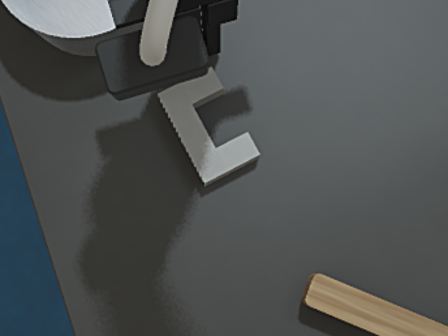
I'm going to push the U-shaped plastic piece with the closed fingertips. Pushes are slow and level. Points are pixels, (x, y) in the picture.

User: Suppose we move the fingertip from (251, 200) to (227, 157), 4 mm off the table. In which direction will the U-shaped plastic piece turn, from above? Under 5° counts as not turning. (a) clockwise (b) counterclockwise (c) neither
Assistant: c
